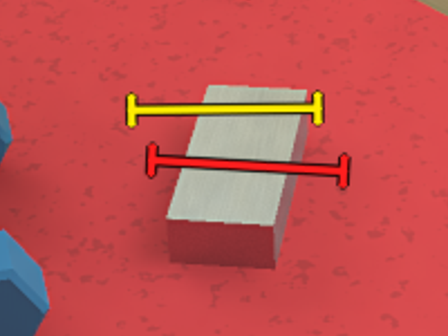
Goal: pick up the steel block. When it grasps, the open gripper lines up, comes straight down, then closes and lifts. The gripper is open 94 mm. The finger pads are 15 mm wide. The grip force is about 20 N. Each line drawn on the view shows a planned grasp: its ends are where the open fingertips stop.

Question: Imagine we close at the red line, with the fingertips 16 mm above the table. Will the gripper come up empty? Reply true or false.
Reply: false
